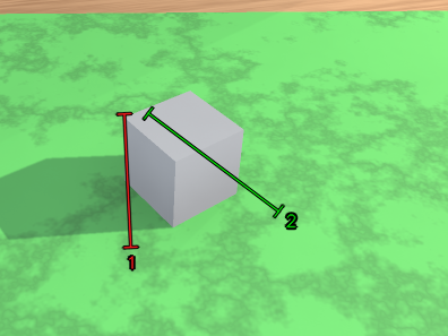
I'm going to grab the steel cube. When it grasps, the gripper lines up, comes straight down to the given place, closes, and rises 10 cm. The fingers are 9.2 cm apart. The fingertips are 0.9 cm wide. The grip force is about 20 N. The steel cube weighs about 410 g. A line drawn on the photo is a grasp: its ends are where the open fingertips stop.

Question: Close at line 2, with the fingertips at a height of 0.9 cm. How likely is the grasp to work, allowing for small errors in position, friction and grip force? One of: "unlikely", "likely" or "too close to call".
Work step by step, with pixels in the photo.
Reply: Open fingertips: [148, 113] and [278, 211]
Way in: clear.
The fingers overlap it by 2.8 cm from their tips.
Width at the pads: 3.6 cm
Once gripped, the pads press on it head-on.
Weight: about 410 g
Center of mass: [181, 156], 1.8 cm horizontally from the middle of where it's gripped
The pads can hold that.
Answer: likely
